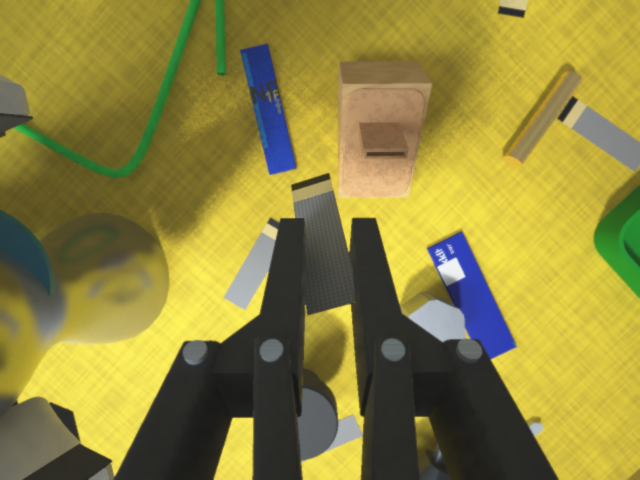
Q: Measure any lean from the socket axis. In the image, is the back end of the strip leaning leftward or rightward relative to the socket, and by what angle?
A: Rightward, 7°
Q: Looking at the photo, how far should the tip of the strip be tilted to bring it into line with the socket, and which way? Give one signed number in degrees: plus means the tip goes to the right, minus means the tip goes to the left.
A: 7°
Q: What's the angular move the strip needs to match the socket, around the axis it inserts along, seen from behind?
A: 16 degrees clockwise
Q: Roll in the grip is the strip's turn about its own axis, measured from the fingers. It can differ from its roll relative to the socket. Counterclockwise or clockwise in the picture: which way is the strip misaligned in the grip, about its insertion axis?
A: counterclockwise
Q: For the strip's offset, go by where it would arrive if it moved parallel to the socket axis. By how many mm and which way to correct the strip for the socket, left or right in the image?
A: 31.4 mm right
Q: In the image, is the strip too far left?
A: Yes
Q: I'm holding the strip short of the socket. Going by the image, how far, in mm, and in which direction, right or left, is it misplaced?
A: 31.4 mm, left
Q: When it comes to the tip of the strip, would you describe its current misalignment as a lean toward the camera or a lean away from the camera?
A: Toward
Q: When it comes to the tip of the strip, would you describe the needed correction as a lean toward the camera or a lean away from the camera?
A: Away
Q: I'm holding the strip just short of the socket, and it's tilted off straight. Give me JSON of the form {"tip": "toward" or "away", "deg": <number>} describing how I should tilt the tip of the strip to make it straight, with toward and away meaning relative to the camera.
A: {"tip": "away", "deg": 6}
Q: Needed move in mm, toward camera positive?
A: -10.4 mm
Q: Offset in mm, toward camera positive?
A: 10.4 mm
